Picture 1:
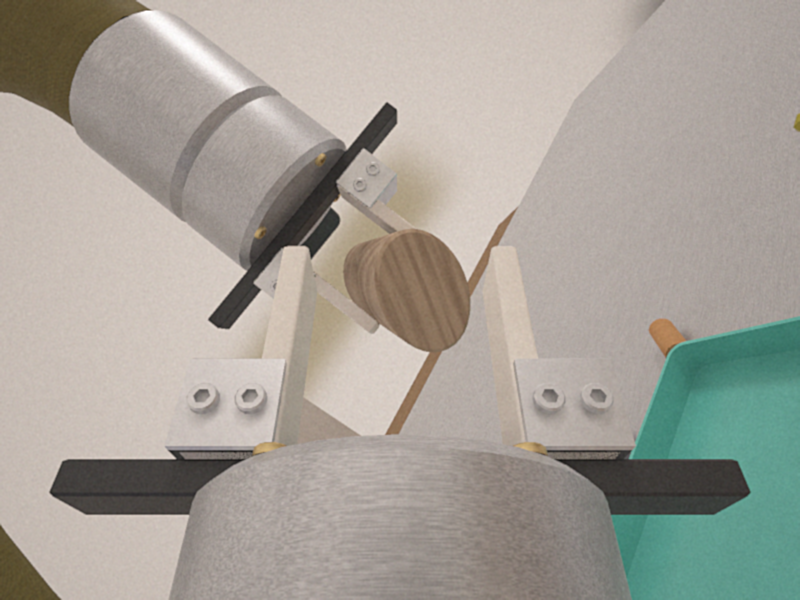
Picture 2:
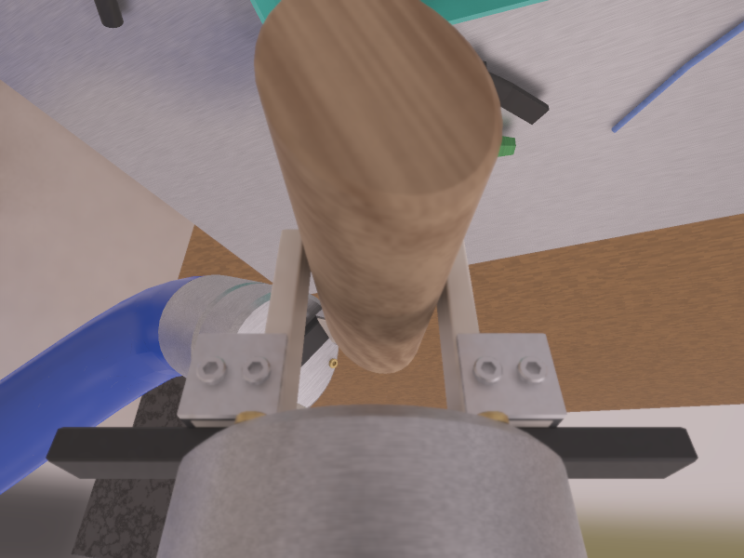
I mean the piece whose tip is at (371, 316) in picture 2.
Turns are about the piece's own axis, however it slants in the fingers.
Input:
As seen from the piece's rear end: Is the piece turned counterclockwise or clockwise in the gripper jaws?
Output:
counterclockwise
